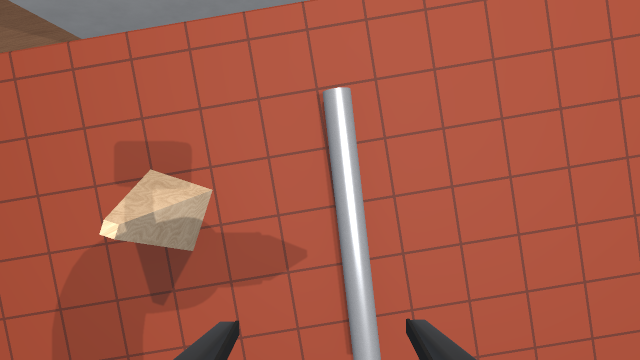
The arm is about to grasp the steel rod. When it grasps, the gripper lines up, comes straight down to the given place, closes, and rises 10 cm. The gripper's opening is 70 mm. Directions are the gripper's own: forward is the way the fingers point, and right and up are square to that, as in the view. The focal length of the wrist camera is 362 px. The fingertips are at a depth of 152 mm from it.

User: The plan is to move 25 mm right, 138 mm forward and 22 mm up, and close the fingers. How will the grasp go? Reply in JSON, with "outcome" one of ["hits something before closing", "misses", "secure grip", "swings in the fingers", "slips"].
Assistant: {"outcome": "secure grip"}

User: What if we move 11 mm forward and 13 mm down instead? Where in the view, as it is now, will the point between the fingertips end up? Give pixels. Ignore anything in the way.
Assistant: (322, 343)

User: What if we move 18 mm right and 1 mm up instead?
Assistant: (365, 324)

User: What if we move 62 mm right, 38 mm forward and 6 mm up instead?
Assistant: (440, 282)

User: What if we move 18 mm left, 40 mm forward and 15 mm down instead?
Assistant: (288, 320)

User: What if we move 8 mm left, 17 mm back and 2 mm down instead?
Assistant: (300, 351)

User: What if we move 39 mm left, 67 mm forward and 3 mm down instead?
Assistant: (256, 282)

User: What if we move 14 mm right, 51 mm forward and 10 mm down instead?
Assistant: (347, 302)
